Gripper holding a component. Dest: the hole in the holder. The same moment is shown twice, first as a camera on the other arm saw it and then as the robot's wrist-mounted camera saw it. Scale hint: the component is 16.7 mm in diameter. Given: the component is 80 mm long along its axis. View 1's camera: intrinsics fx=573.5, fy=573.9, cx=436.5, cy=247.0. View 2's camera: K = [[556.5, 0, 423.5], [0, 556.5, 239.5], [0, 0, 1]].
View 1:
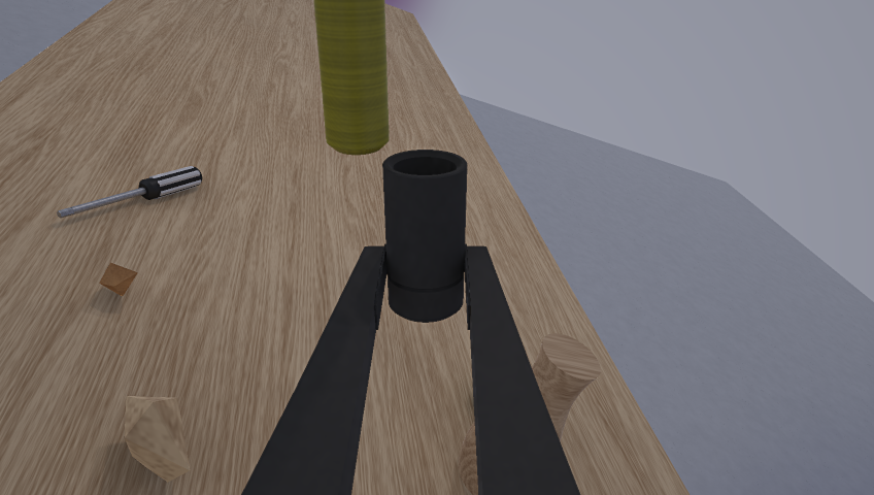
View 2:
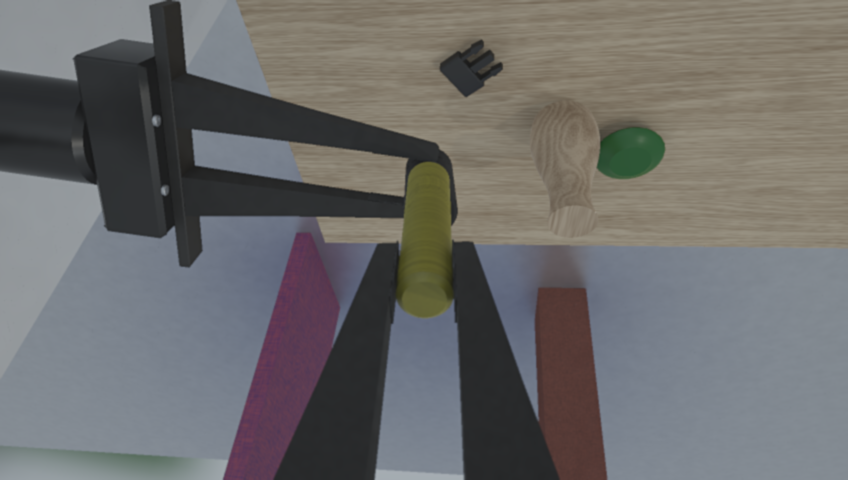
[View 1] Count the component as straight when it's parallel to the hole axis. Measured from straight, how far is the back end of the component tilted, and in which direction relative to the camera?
2°, toward the camera
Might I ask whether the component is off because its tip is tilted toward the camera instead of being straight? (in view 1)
No
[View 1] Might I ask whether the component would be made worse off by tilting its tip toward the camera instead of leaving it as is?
No
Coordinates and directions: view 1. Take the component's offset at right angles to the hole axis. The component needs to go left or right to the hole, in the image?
Right
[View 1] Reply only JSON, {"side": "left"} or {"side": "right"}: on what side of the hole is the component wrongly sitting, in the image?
{"side": "left"}
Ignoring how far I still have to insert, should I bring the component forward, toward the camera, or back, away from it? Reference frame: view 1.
I should bring it back.
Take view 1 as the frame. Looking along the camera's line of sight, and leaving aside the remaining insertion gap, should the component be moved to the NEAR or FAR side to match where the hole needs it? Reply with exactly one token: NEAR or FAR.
FAR
